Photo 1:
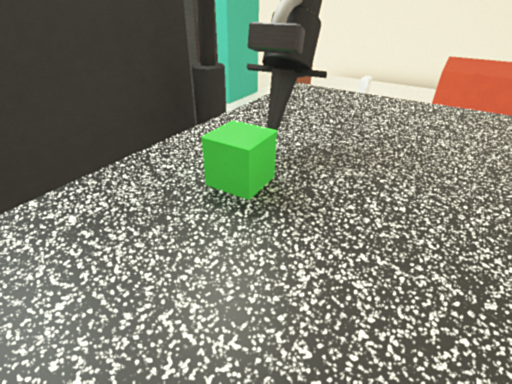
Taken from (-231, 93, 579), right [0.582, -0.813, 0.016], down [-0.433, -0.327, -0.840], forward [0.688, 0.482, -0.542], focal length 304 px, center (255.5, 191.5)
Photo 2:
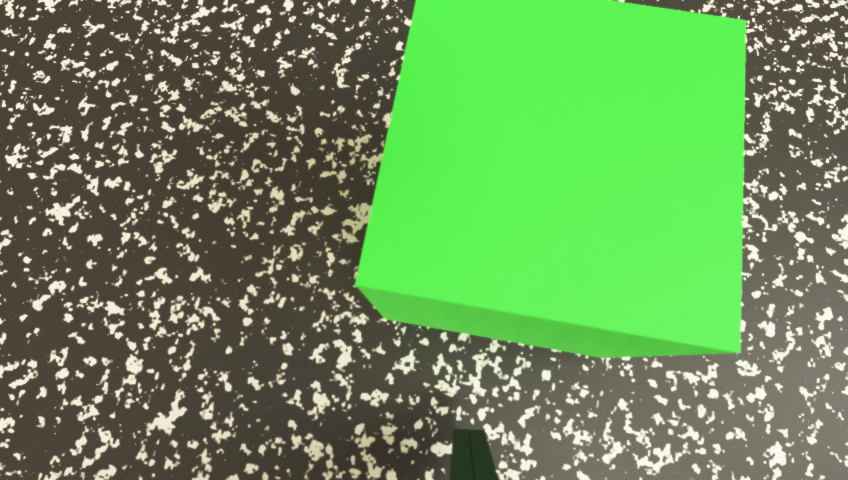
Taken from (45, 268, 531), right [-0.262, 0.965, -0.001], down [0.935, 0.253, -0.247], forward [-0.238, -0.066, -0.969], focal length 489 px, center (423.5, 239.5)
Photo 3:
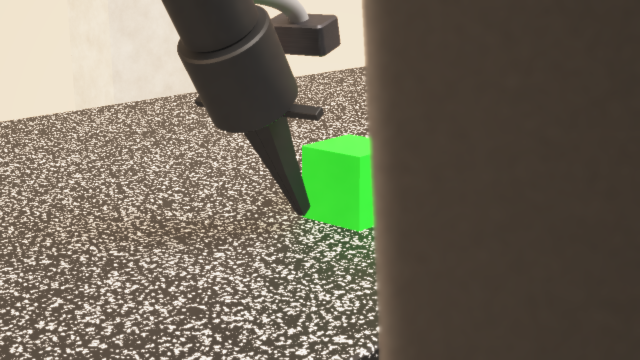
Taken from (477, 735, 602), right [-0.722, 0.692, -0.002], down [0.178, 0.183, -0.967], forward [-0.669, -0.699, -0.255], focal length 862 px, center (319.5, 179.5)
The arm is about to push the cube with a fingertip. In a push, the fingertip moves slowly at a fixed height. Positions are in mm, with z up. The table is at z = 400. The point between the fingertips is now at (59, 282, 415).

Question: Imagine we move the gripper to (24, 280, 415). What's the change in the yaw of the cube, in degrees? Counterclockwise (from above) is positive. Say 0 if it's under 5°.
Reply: 0

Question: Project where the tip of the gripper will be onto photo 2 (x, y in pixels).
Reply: (497, 289)
